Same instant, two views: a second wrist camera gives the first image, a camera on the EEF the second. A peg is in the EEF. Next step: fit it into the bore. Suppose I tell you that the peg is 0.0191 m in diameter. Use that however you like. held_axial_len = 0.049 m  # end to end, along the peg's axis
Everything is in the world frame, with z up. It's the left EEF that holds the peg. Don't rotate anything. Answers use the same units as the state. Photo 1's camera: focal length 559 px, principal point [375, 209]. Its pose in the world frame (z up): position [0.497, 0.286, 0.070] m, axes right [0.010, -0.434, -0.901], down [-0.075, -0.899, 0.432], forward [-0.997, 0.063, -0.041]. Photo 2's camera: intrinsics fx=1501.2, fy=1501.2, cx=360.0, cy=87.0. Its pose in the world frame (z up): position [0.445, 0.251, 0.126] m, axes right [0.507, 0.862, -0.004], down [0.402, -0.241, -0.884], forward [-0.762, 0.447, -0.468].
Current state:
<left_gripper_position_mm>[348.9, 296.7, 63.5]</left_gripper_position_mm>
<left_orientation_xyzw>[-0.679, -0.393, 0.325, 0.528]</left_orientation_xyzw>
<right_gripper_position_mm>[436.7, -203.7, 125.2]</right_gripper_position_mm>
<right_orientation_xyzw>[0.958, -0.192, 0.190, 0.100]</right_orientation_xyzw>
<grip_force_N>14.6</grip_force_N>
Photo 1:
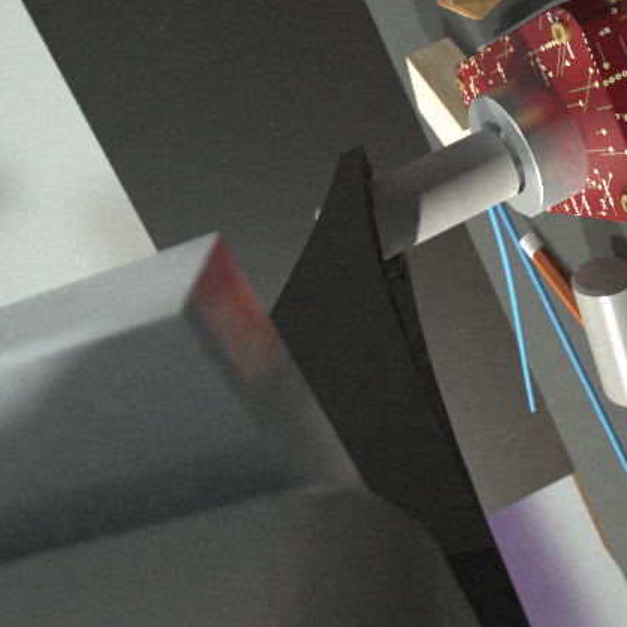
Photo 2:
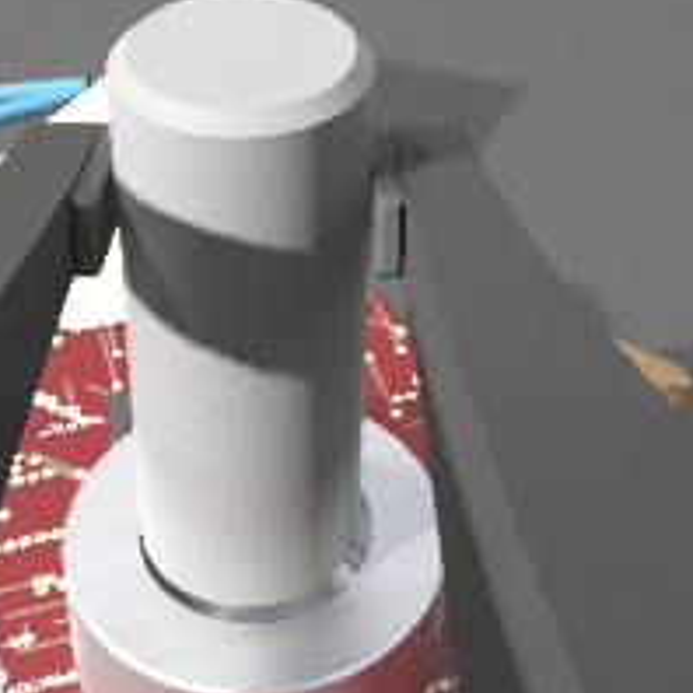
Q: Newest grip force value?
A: 14.6 N
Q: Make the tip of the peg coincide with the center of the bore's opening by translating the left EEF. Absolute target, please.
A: [348.8, 297.2, 63.3]
